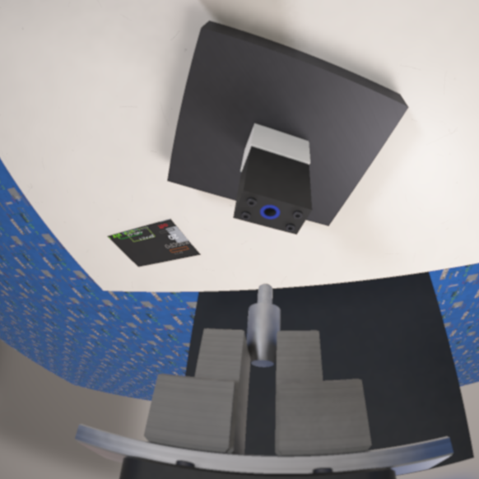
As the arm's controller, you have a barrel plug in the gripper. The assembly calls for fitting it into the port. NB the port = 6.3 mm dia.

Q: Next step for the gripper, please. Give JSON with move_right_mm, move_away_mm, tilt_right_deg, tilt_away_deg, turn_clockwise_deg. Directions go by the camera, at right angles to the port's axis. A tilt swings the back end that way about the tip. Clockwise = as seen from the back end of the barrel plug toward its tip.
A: {"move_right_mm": 0.0, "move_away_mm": 0.3, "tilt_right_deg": 0, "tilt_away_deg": 0, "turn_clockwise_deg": 0}
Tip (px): (265, 285)
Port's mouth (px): (270, 212)
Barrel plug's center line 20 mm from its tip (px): (263, 331)
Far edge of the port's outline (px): (269, 216)
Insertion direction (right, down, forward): [-0.03, -0.67, 0.74]
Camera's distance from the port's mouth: 15.6 cm
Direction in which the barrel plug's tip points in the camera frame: [-0.03, -0.67, 0.74]
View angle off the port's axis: 45°
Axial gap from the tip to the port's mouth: 41.5 mm
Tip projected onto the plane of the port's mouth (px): (270, 211)
